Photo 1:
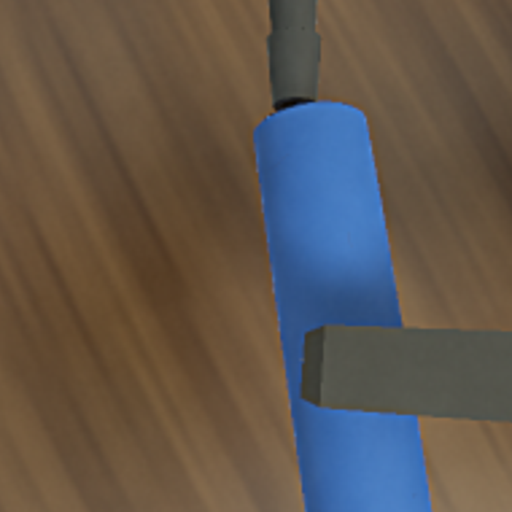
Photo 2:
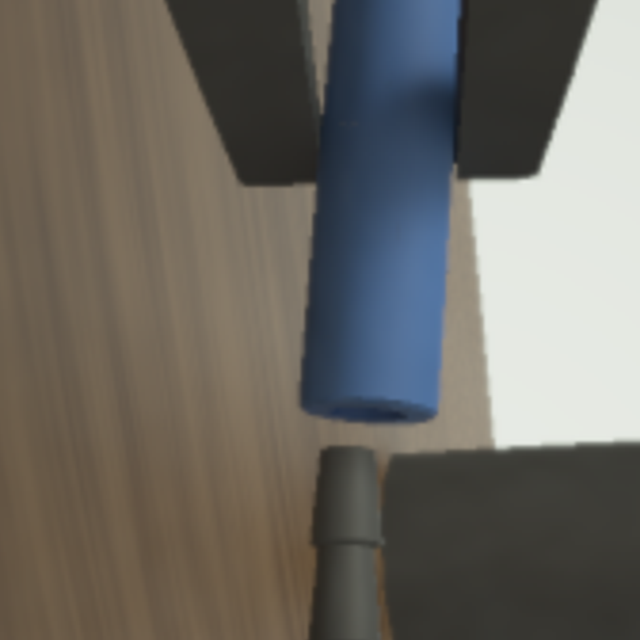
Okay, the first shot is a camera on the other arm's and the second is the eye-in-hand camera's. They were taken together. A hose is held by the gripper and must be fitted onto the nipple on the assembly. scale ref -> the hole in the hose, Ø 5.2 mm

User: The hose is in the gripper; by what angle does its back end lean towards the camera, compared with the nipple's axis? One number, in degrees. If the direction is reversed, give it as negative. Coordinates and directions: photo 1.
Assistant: 3

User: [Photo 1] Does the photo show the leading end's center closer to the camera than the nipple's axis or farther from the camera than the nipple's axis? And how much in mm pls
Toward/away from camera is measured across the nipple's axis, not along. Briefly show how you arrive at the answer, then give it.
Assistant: Photo 1: leading end at [309, 125], nipple at [294, 106]
Photo 2: leading end at [367, 414], nipple at [347, 452]
Let g be the gap along the axis, d the offset away from photo 1's camera, and s the offset to the right in photo 1
s ≈ 1.1 mm
In photo 1 it looks 1.6 mm out along the axis: 0.92 g + 0.39 d = 1.6
In photo 2 it looks 1.3 mm across the axis (right is positive): -1.0 d - 0.05 s = 1.3
Solving: g = 2.3 mm, d = -1.4 mm
=> 1.4 mm closer

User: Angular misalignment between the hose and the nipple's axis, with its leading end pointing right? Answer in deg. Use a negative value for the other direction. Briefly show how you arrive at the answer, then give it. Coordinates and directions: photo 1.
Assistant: Leading end at [309, 125]
20 mm back along its center line: [347, 367]
If it were straight, that would be at [314, 371]
The difference has a component of 31.9 px right
At about 13.12 px/mm, that's 31.9 / 13.12 = 2.4 mm
Its back end leans asin(2.4 / 20) = 7° that way, so its leading end points left
=> -7

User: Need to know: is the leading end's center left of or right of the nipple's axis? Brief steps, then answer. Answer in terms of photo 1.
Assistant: Leading end at [309, 125], nipple at [294, 106]
Gap along the axis ≈ 2.3 mm
Pushed straight on, it lands at [308, 99]
Its miss has a component of 13.7 px right
Scale that way ≈ 11.96 px/mm
Offset = 13.7 / 11.96 = 1.1 mm
=> right
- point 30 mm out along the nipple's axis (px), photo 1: [302, 470]
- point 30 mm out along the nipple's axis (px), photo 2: [357, 73]
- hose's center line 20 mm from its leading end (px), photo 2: [387, 136]
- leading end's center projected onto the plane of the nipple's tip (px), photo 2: [367, 448]

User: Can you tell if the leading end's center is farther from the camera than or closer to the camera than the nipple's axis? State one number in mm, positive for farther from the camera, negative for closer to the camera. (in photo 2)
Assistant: -1.2

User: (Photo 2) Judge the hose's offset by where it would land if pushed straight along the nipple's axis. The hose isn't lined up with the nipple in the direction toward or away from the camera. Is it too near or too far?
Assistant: Too near
